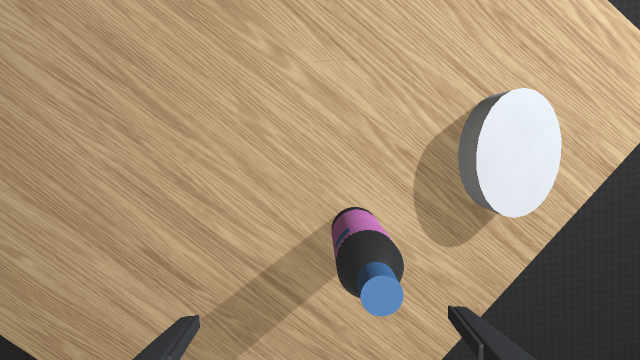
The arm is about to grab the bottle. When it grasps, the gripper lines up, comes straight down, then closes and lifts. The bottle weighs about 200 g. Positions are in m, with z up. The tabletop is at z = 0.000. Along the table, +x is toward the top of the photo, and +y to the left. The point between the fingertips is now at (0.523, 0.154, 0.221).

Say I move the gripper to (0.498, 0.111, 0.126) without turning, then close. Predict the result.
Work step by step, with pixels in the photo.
Open fingertips: (307, 279) and (452, 274)
Their height above the table: 0.126 m
Way in: clear.
The fingers overlap it by 0.028 m from their tips.
Width at the pads: 0.031 m
Once gripped, the pads press on it about 30° from head-on.
Weight: about 200 g
Center of mass: (362, 249), 0.001 m horizontally from the middle of where it's gripped
The pads can hold that.
Answer: It's held firmly, and lifts cleanly.

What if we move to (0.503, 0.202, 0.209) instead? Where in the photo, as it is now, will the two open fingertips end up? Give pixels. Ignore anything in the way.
(110, 345) and (334, 337)
